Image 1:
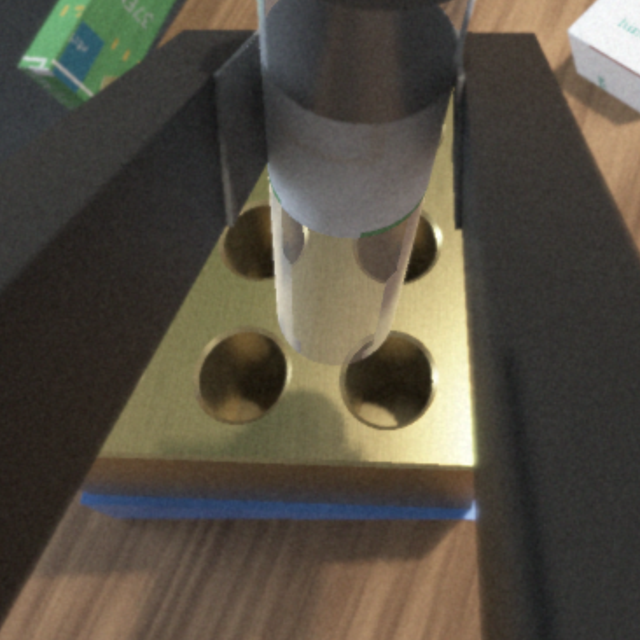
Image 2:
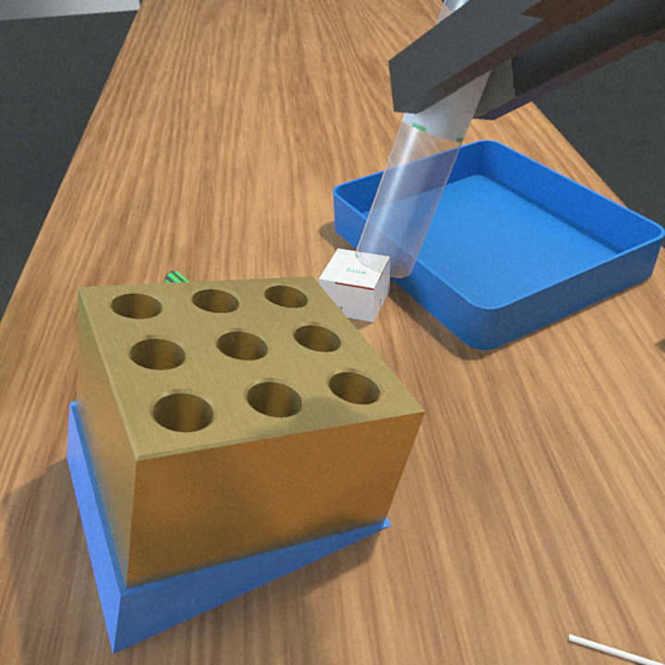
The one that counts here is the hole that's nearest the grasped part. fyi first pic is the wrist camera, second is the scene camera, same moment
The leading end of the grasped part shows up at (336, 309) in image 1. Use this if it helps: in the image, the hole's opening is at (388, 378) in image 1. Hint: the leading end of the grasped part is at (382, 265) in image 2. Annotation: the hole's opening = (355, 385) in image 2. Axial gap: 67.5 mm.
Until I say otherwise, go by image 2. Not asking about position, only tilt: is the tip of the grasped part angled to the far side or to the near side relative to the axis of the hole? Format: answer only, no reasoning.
Near side

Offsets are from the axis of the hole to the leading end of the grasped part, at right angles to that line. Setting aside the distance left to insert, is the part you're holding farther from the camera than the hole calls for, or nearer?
Nearer

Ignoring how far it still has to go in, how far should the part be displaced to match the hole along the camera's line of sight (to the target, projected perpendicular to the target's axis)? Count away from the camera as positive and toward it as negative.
+8 mm
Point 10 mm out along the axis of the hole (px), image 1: (387, 368)
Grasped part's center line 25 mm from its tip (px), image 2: (403, 208)
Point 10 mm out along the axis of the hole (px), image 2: (360, 368)
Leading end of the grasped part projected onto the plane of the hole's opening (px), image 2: (345, 393)
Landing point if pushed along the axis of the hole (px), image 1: (361, 392)

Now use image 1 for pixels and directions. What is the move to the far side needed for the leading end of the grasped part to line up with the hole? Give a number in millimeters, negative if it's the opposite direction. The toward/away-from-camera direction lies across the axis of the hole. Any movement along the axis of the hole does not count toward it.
2

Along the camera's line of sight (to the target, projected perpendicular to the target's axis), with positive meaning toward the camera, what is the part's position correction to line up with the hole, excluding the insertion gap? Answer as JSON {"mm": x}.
{"mm": -2}
